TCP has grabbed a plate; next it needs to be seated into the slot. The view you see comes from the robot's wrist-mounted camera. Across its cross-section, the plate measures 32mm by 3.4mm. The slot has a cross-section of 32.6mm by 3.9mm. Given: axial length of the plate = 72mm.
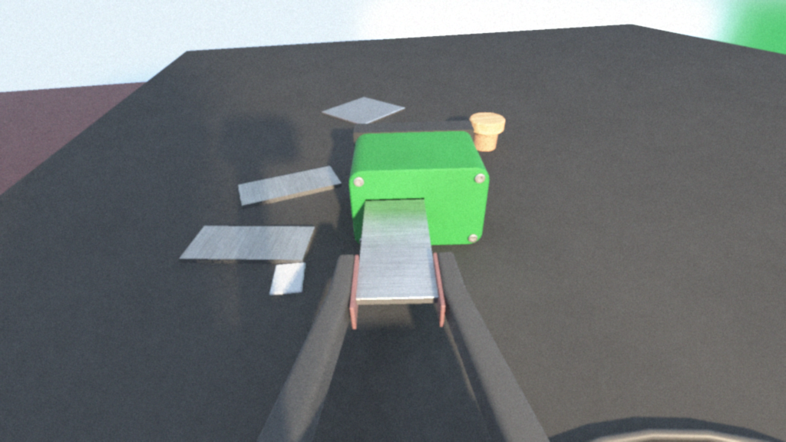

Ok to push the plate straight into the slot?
Yes. It's lined up and straight, so push it straight in.

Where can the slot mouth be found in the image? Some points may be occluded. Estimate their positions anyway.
(394, 201)

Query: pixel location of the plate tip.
(394, 202)

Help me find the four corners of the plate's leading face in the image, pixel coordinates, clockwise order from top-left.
(365, 200), (424, 199), (424, 204), (365, 206)

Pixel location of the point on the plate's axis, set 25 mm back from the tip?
(395, 229)

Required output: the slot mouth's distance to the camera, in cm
20.9 cm

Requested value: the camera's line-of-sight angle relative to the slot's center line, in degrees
32.0

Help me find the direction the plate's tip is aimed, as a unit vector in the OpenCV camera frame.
[-0.01, -0.57, 0.82]

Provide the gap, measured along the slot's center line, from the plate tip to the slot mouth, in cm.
0.11

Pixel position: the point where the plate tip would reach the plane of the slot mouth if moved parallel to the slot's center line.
(394, 201)

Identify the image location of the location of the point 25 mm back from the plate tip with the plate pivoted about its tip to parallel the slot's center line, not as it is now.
(395, 229)
